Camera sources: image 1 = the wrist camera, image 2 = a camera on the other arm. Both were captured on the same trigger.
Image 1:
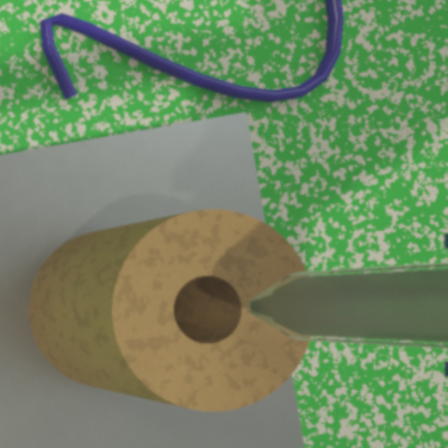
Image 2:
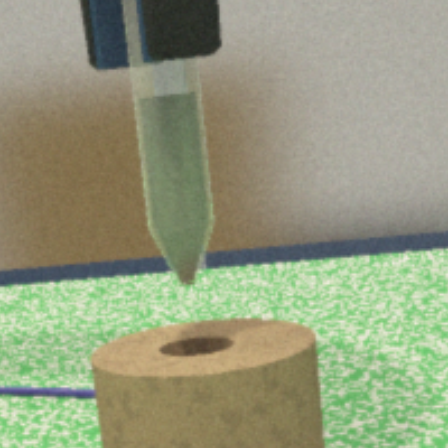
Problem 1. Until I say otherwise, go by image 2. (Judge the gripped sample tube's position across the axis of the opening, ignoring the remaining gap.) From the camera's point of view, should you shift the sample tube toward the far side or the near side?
The near side

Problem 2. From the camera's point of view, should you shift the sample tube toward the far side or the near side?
The near side

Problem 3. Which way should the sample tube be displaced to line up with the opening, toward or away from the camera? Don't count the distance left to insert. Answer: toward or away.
toward
